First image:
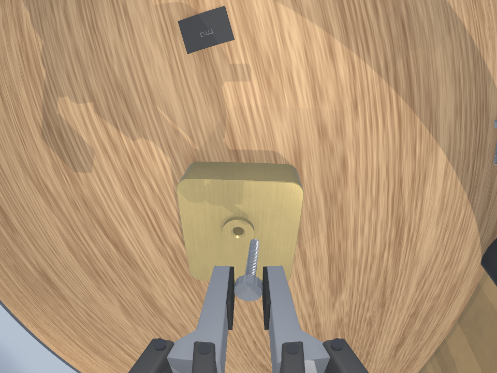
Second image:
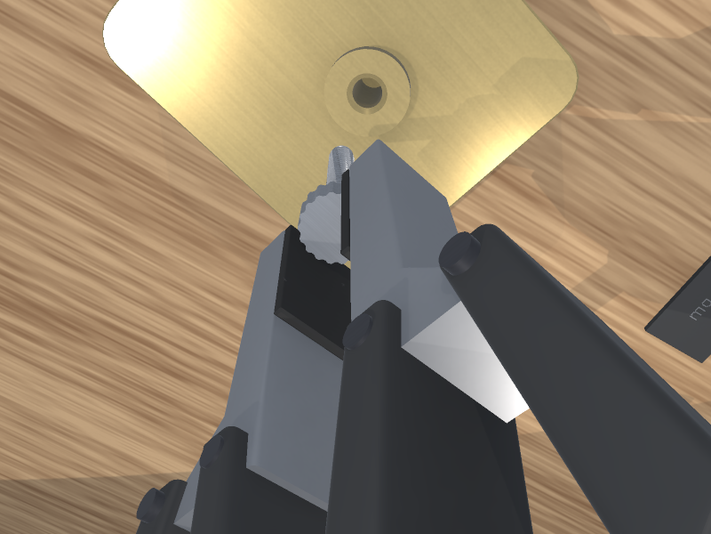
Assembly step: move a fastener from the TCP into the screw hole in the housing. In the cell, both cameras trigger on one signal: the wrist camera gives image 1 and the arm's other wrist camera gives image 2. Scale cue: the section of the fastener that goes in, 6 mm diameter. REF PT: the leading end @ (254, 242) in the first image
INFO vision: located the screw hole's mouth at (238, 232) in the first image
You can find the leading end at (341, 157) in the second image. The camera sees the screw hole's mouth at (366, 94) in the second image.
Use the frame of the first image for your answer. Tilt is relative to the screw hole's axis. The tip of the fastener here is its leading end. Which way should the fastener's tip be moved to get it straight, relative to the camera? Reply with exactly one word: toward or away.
toward
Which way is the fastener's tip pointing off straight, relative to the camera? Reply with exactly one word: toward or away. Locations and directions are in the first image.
away
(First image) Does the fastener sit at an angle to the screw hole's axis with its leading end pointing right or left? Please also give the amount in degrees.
3.5° right
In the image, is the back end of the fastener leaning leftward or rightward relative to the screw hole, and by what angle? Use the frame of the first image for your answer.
Leftward, 3.5°
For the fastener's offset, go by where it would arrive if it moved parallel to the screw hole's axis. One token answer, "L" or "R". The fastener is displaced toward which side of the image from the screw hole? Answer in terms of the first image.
R
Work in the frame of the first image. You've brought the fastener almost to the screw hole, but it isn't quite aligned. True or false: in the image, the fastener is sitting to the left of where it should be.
False
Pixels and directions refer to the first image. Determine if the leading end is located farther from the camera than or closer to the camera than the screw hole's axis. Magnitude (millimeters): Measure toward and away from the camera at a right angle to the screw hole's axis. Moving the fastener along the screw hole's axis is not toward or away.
5.3 mm closer
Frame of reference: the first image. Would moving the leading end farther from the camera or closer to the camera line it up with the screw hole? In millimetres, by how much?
5.3 mm farther
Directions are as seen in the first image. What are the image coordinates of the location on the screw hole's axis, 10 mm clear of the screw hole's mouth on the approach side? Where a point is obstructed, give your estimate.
(236, 241)
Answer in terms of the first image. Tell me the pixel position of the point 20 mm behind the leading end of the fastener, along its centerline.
(252, 263)
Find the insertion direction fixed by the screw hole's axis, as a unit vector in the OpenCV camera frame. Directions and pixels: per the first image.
[0.04, -0.47, 0.88]
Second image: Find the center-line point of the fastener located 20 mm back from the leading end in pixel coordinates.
(339, 186)
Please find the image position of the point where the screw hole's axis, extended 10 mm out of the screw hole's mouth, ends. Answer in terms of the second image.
(363, 103)
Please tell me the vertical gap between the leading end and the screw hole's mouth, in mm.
15.1
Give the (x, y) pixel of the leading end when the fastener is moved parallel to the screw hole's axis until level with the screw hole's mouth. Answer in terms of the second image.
(348, 139)
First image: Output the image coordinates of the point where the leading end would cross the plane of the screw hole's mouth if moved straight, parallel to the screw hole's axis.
(255, 227)
